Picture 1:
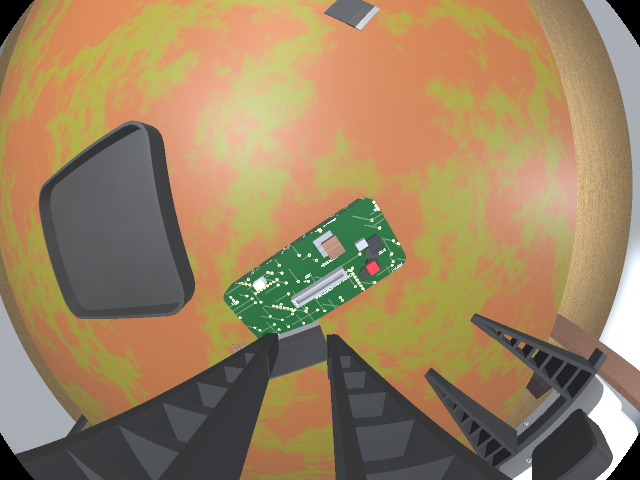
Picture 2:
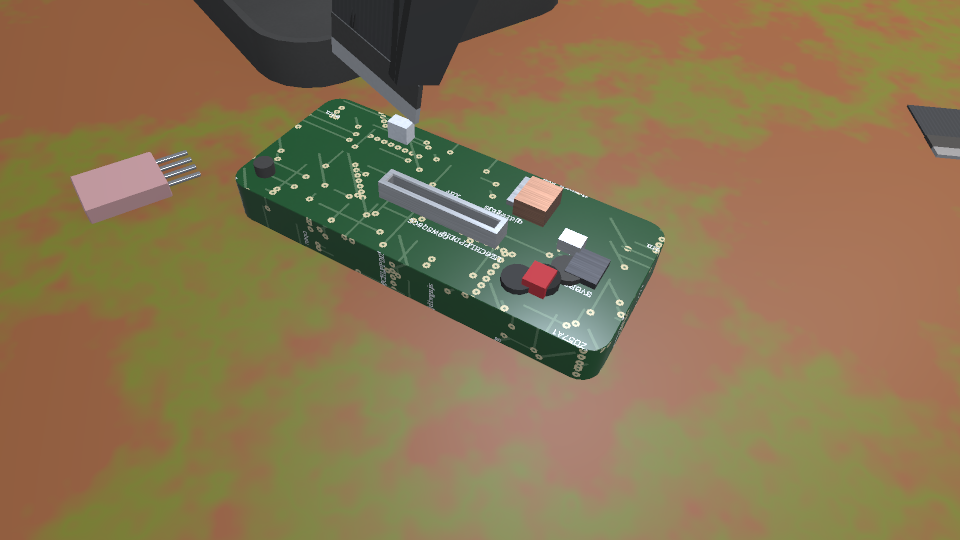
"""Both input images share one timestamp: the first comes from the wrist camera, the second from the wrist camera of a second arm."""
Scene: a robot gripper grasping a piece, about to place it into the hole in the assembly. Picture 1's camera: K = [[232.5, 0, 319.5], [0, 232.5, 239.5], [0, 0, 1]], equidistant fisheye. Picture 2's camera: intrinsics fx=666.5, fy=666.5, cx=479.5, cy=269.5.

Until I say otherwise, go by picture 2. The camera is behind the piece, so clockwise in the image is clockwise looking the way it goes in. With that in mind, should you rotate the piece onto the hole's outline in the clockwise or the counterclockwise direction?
Rotate it in the counterclockwise direction.
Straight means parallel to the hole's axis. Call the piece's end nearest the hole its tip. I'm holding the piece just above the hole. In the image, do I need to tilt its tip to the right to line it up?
Yes
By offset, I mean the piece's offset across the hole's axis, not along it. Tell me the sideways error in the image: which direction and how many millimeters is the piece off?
Left, 14.4 mm
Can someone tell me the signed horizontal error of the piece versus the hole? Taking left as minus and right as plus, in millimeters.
-14.4 mm
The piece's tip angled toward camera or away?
away
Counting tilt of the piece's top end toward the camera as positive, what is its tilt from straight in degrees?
6°
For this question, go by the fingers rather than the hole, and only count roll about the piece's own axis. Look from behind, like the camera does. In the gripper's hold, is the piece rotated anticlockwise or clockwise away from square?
It's rotated anticlockwise by 19 degrees.
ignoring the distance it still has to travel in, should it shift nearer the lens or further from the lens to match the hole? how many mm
nearer the lens, 10.1 mm
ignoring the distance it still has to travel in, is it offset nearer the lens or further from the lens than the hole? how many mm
further from the lens, 10.1 mm
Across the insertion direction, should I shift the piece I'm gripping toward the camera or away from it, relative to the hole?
I should shift it toward the camera.
